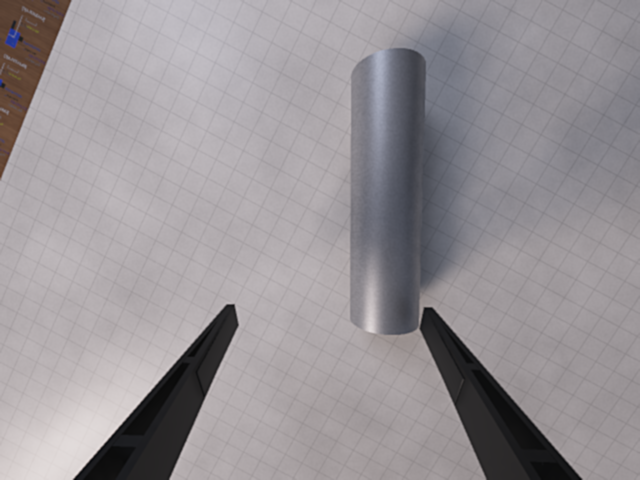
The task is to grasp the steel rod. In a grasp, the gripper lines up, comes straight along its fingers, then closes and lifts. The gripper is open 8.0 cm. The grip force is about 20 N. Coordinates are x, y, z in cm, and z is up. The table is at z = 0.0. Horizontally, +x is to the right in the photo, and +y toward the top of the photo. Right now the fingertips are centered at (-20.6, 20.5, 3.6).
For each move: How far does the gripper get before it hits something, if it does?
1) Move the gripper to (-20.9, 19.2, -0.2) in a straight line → About 0.6 cm
